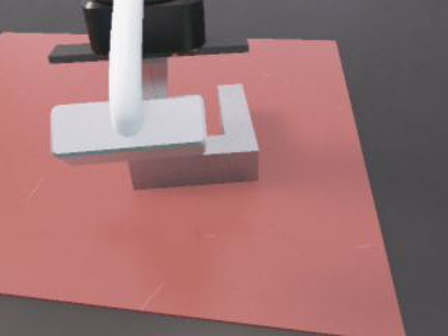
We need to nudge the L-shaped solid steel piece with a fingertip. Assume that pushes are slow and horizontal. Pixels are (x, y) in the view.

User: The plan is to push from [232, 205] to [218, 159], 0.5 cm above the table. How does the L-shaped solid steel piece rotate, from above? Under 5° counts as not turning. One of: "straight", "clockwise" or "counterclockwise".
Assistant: straight
